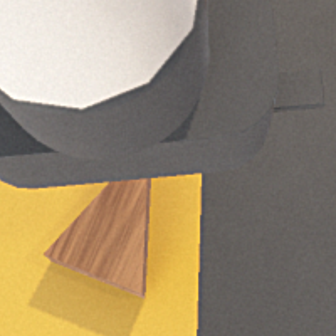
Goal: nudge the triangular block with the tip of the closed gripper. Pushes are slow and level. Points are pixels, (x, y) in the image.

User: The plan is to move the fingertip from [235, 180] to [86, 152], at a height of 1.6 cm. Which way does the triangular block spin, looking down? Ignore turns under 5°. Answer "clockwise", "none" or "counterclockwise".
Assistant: counterclockwise
